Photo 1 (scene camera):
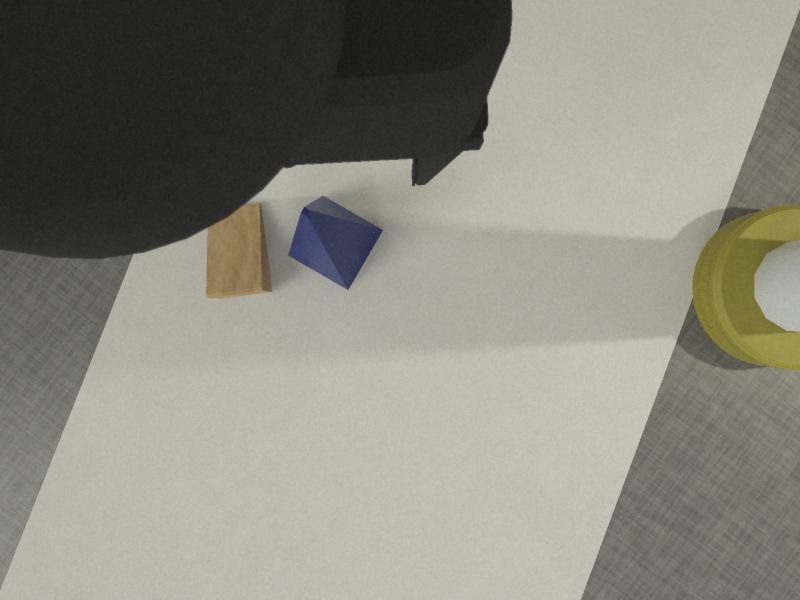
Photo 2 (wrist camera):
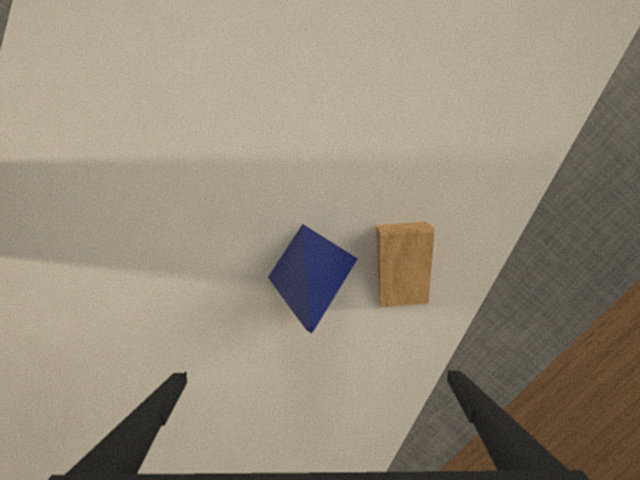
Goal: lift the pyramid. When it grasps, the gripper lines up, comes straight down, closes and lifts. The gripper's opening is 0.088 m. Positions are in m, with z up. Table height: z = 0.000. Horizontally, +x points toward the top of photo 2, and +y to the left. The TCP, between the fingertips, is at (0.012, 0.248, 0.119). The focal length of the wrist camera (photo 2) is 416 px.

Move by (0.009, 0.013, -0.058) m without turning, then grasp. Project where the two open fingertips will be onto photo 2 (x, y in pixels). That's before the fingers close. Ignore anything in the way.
(195, 290) and (382, 289)

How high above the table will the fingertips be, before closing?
0.061 m

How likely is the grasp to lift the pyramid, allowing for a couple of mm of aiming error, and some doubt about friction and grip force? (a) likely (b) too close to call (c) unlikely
c
